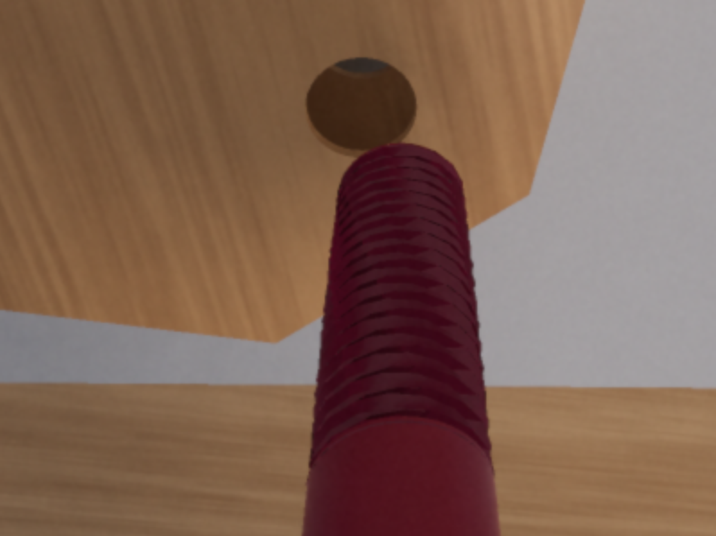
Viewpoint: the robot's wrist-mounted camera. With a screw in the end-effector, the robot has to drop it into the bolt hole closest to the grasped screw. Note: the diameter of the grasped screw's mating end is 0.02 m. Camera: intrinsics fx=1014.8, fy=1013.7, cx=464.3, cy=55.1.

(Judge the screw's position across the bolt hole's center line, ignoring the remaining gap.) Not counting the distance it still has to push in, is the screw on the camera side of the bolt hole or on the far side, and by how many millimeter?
On the camera side, 2.2 mm.

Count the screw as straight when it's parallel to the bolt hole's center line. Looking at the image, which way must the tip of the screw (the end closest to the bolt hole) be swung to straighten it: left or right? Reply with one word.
left

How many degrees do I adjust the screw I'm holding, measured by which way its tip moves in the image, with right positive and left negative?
-2°

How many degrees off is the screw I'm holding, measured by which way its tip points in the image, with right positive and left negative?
2°

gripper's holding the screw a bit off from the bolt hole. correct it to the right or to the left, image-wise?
to the left

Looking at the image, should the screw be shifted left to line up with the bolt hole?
Yes

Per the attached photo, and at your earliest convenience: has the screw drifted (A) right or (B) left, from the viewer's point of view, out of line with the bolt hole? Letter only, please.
A
